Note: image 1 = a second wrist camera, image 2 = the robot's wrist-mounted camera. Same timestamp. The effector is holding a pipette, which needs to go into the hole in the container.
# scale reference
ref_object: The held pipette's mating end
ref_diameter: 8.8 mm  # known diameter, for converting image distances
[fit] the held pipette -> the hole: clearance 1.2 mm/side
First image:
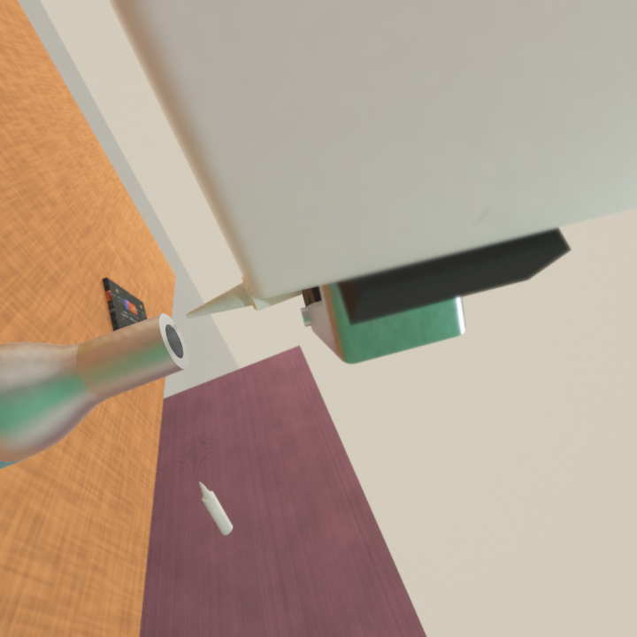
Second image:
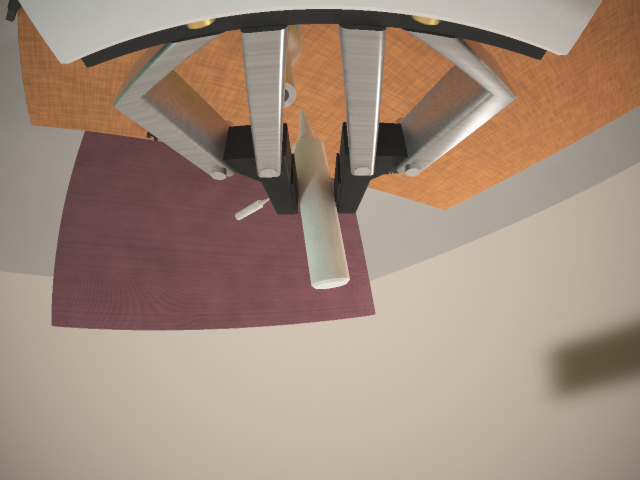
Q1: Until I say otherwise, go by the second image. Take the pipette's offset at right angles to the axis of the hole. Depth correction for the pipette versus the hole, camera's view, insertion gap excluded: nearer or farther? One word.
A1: nearer

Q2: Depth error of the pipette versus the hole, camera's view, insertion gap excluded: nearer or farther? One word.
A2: farther

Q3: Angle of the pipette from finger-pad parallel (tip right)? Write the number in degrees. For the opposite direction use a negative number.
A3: -7

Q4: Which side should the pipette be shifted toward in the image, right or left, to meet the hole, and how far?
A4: Left, 10.7 mm
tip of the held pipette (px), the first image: [187, 316]
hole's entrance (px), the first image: [174, 341]
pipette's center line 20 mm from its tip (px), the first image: [243, 295]
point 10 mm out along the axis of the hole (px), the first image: [206, 329]
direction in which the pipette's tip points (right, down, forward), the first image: [-0.92, 0.36, -0.12]
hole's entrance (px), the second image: [276, 96]
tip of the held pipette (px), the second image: [301, 110]
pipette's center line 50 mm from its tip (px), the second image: [317, 202]
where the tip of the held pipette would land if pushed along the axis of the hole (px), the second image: [301, 106]
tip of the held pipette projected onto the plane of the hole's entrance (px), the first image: [178, 319]

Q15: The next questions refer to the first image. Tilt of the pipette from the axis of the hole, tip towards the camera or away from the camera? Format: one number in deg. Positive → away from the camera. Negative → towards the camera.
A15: 0

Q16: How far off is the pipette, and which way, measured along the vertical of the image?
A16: 6.1 mm toward the top
